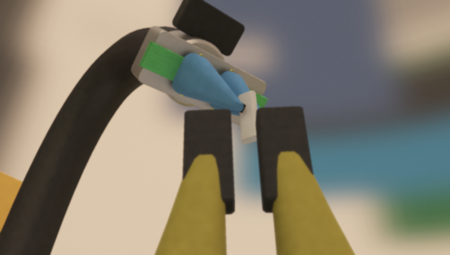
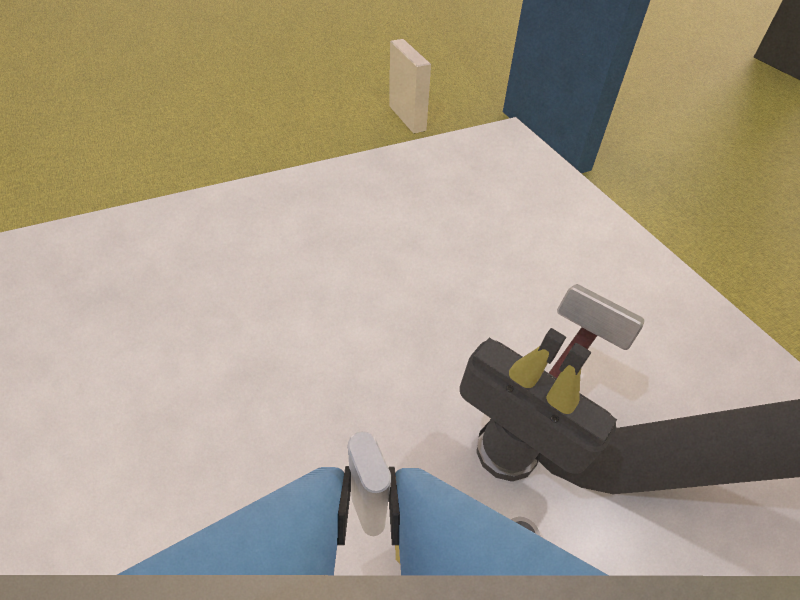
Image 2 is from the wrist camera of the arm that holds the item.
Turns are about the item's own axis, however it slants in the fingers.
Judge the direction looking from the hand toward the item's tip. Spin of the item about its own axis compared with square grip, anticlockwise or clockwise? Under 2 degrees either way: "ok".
anticlockwise
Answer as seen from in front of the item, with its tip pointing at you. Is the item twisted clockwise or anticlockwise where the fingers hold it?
clockwise
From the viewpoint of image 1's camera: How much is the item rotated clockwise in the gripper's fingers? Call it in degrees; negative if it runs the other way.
24
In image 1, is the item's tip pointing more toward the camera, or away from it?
toward
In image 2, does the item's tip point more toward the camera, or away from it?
away
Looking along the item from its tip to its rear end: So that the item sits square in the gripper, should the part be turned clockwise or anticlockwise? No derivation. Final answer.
anticlockwise
